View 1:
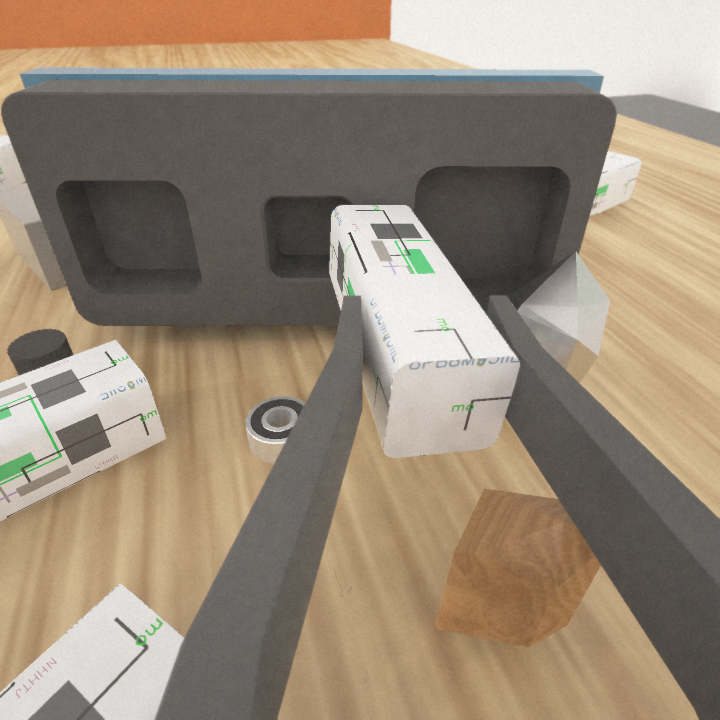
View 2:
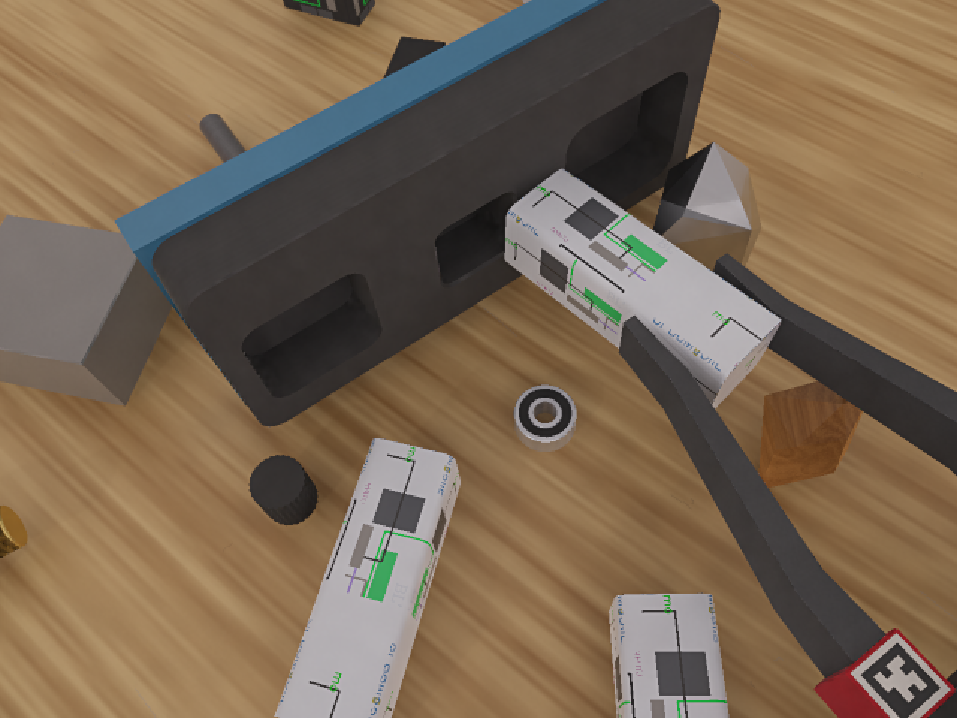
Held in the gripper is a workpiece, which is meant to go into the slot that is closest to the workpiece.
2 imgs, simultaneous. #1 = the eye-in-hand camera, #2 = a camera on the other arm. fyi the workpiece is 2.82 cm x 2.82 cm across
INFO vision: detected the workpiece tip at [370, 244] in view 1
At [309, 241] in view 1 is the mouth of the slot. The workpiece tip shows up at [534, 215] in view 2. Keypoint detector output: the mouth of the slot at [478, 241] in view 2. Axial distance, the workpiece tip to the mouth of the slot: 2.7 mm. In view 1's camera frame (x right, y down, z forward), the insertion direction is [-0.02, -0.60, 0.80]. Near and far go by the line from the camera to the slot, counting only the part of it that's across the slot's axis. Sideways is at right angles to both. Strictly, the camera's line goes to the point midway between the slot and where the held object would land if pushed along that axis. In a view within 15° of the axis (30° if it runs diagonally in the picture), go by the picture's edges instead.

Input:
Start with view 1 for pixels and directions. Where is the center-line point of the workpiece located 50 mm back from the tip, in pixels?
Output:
[407, 322]
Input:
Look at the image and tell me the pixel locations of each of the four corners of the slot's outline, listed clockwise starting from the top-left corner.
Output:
[261, 198], [352, 198], [353, 279], [271, 279]
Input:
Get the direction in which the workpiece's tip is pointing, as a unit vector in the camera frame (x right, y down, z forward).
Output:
[-0.20, -0.60, 0.78]
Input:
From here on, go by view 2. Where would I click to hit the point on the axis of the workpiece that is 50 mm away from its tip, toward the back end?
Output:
[650, 301]
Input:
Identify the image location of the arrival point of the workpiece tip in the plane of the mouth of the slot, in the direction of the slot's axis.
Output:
[529, 210]
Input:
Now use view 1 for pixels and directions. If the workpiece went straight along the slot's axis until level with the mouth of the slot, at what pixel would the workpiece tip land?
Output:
[369, 240]
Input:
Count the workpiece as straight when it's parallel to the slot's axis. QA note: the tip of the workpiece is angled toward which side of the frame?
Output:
Left
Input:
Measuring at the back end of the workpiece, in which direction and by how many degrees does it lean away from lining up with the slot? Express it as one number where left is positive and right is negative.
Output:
-10°
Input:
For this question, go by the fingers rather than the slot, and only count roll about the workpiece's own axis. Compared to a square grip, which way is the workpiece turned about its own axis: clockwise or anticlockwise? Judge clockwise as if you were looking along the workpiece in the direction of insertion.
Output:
Clockwise
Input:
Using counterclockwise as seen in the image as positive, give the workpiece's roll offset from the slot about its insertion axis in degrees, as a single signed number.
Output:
-4
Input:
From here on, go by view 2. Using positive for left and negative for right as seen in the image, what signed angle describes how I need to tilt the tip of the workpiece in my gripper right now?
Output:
-9°
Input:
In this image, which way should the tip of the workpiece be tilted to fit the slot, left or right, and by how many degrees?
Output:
Right, 9 degrees
